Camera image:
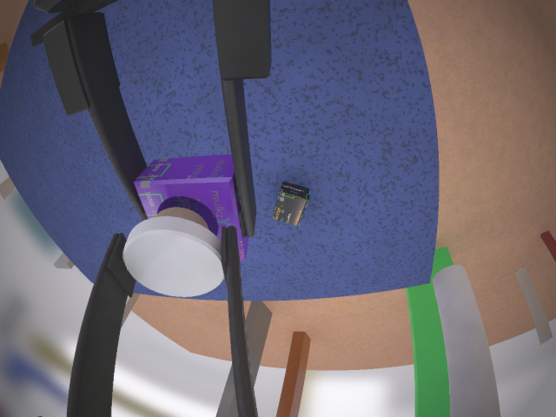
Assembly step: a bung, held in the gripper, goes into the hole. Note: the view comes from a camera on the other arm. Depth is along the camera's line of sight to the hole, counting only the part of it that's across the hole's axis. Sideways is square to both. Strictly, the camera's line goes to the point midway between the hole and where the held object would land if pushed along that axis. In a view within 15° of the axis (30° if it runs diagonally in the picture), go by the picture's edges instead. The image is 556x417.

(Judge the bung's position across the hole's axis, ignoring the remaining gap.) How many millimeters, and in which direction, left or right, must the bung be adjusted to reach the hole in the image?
1.6 mm, right
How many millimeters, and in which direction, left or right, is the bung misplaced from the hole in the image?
1.6 mm, left
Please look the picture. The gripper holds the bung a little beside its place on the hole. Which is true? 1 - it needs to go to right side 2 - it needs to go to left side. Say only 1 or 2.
1
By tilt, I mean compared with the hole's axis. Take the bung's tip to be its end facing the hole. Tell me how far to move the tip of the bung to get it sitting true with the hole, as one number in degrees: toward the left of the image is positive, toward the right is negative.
-9°
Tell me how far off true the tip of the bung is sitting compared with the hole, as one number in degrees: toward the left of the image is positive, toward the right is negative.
9°
